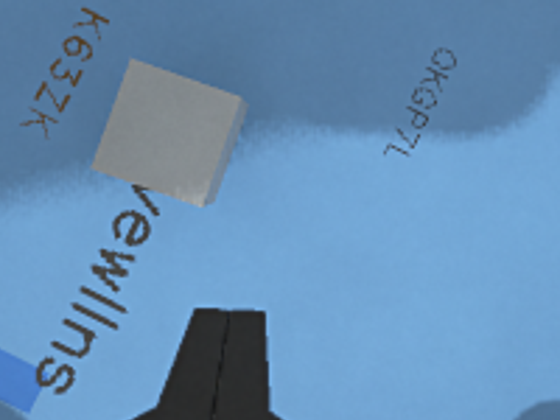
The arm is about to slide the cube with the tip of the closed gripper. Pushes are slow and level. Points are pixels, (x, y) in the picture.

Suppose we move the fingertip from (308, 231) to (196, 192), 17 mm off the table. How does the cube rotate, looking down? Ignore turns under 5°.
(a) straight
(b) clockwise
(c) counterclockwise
b
